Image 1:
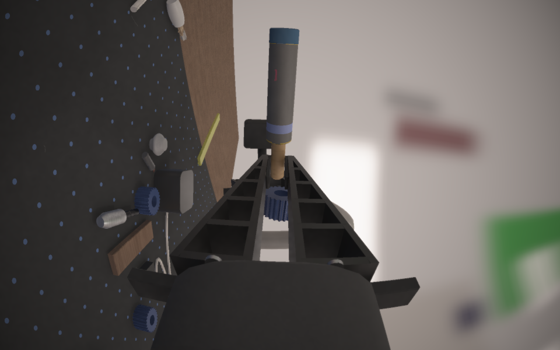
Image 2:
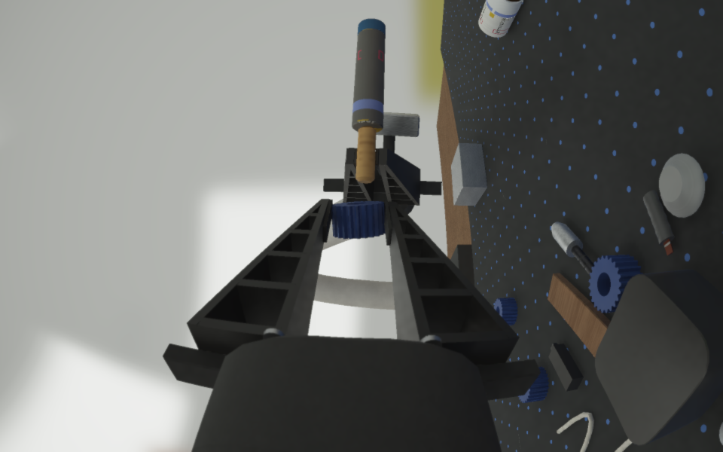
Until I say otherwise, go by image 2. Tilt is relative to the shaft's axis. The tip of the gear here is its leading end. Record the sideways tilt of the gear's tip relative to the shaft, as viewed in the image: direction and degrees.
Left, 6°
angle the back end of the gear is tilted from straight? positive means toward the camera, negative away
-13°
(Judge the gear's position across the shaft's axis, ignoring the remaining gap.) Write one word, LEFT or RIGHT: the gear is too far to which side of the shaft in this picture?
LEFT
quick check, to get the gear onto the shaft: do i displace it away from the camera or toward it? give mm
toward the camera, 5.6 mm
